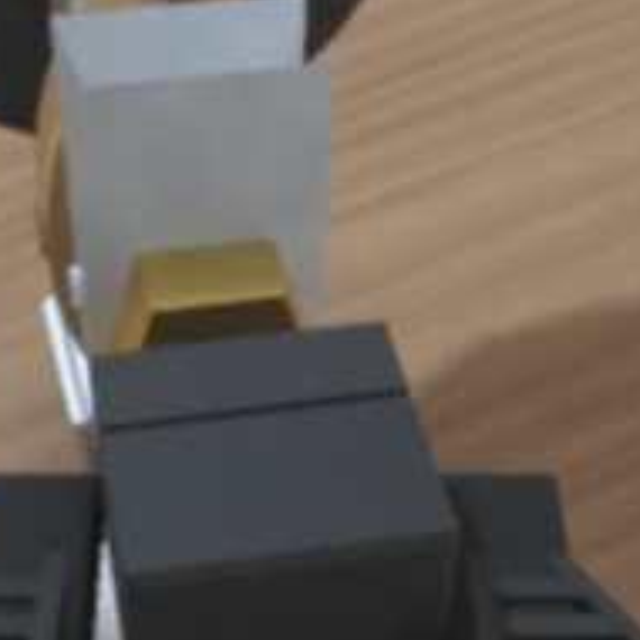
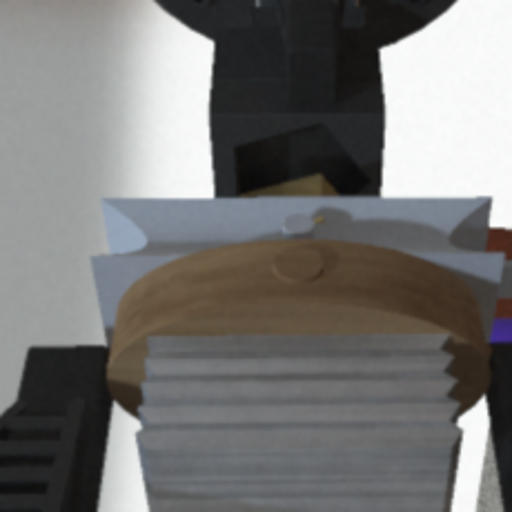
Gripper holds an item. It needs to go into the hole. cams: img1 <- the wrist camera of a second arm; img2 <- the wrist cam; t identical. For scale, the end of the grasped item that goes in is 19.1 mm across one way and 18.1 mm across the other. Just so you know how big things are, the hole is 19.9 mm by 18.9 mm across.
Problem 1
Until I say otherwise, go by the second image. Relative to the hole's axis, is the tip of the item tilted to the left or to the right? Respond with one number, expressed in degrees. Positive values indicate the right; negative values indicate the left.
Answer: 0
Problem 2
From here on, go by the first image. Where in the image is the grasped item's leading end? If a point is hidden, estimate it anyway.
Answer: [220, 370]
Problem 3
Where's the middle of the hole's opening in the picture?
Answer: [239, 446]
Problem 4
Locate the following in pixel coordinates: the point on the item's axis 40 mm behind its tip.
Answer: [157, 115]
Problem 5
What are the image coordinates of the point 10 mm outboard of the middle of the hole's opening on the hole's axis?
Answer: [219, 367]
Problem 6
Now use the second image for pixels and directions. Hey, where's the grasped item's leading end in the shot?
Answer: [298, 226]
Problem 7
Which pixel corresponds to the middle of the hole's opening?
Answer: [298, 183]
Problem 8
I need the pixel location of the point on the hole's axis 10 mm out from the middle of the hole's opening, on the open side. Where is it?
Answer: [298, 228]
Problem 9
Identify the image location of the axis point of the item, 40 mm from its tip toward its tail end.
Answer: [300, 449]
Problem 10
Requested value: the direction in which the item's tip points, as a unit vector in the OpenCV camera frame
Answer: [-0.03, -0.72, 0.69]
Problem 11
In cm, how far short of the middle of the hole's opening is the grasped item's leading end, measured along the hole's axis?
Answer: 1.0 cm
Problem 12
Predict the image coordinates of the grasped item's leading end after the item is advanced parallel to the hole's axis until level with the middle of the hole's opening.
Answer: [298, 183]
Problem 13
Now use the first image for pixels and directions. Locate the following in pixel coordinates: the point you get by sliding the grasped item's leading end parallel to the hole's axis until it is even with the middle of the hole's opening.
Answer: [239, 446]
